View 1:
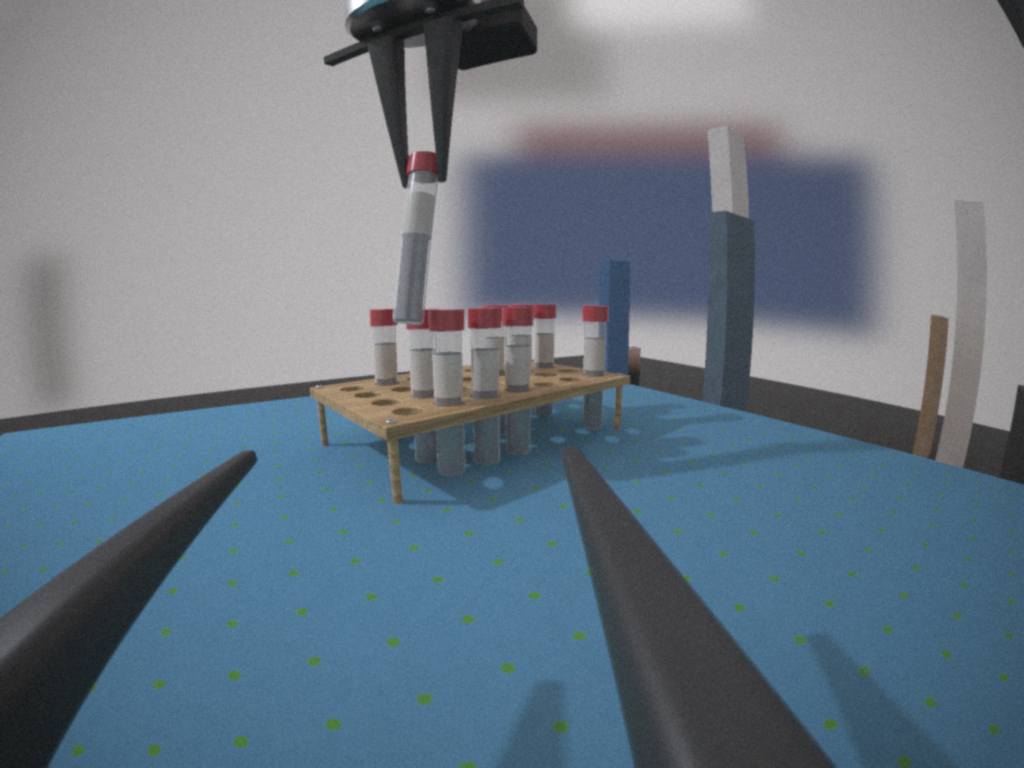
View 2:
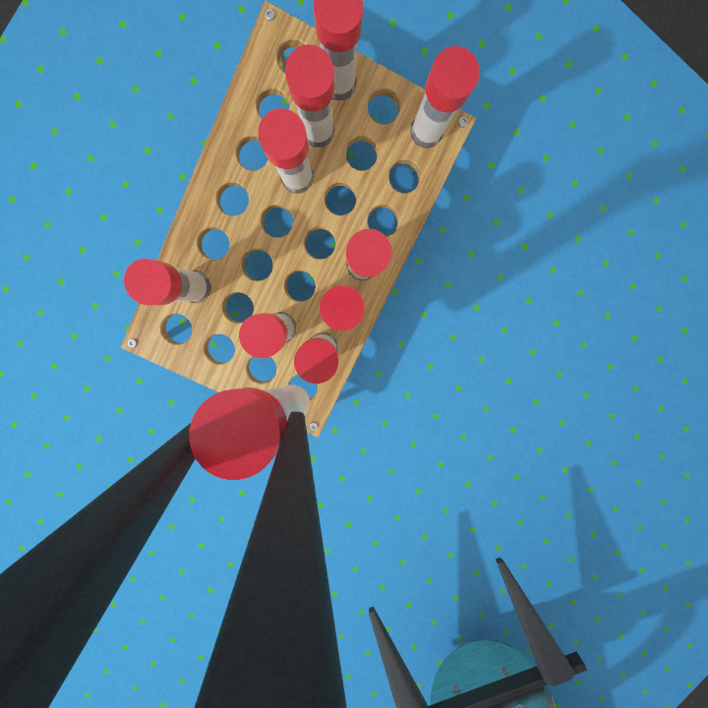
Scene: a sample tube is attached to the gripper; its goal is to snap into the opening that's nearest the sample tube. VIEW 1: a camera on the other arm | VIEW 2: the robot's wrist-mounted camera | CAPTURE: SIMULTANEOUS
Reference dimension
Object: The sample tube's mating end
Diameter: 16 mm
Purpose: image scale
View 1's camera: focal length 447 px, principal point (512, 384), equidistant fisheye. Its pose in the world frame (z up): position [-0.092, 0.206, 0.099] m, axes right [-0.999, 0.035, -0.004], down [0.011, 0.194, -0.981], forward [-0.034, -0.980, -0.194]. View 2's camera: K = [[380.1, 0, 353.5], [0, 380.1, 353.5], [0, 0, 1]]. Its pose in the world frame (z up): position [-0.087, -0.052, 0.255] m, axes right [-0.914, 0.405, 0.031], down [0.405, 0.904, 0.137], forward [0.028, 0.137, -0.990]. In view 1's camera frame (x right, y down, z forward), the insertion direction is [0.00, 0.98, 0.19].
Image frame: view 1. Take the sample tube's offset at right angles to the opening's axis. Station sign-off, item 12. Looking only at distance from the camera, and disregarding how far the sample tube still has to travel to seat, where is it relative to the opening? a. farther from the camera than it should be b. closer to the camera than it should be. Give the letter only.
a
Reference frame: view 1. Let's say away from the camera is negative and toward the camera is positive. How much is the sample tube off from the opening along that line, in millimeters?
-3.2 mm
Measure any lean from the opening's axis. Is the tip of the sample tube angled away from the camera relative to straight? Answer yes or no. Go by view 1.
no
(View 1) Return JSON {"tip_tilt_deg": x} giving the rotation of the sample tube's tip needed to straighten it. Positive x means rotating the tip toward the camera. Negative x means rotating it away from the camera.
{"tip_tilt_deg": -9}
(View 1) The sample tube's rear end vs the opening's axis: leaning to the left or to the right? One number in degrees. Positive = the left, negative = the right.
-6
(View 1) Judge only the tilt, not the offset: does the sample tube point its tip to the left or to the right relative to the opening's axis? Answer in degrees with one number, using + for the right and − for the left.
-6
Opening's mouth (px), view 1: (408, 410)
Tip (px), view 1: (408, 322)
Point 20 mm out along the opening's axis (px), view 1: (406, 372)
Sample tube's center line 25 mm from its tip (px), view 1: (412, 274)
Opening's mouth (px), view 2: (303, 388)
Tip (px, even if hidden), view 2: (292, 402)
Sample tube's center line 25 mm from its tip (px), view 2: (283, 407)
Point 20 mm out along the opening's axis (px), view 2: (299, 396)
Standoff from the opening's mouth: 45.3 mm
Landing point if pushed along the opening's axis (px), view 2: (302, 381)
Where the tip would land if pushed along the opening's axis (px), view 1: (411, 409)
